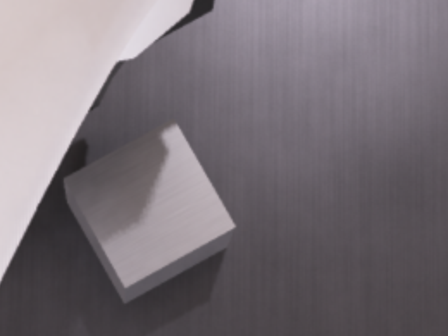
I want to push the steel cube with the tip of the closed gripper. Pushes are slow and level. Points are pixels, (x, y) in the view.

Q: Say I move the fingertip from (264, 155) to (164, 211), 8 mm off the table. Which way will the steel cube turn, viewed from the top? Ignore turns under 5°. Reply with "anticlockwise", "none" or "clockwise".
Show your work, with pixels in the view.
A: In the view, it goes mostly left.
The center of mass is at (148, 214). Projected to the push's height, it's at (147, 221).
The push's line passes through the center of mass.
Pushing left, through the center of mass, slides it with almost no turn.
Answer: none
